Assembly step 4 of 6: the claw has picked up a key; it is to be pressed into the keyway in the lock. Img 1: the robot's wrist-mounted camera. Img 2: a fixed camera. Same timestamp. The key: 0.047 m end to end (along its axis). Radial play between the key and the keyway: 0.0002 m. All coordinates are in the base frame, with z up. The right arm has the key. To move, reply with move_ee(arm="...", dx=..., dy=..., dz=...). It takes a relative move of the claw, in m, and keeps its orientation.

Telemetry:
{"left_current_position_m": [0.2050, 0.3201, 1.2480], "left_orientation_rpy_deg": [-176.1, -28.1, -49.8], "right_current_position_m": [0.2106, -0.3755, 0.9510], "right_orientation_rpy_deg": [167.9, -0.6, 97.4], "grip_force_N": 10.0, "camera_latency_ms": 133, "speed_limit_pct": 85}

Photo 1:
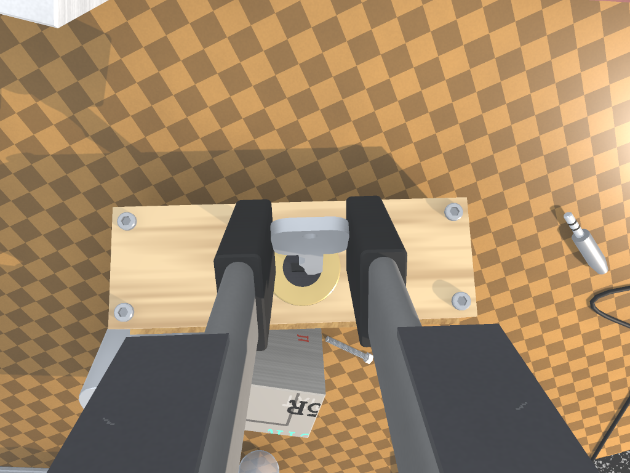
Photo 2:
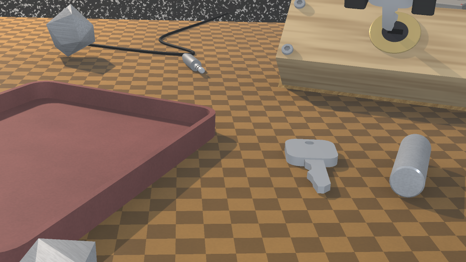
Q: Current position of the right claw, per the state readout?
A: [0.2106, -0.3755, 0.9510]
